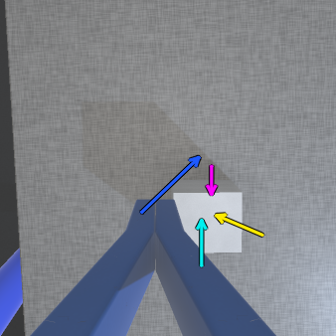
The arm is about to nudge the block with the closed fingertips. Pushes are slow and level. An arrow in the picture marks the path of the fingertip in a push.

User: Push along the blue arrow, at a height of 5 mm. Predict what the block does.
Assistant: It slides, and turns clockwise by about 40° (seen from above).
